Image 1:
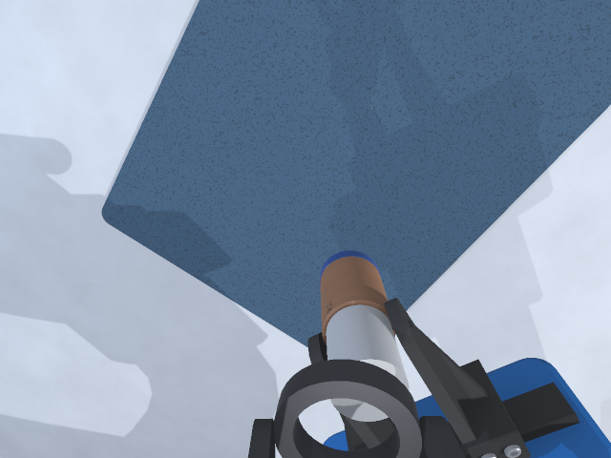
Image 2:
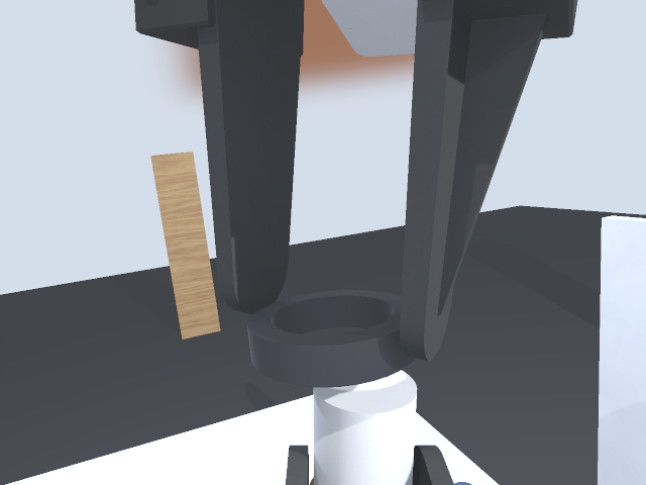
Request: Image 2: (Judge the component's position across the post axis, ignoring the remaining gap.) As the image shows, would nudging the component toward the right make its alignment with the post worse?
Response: No

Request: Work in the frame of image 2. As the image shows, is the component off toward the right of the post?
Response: No

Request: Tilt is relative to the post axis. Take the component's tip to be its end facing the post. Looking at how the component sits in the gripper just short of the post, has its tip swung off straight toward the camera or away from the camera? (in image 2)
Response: Its tip has swung 3° toward the camera.

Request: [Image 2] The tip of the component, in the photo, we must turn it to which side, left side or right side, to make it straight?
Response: left

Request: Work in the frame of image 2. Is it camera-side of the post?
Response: No.

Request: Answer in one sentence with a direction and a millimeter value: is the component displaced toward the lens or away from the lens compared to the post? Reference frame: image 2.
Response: It is displaced 1.6 mm away from the lens.
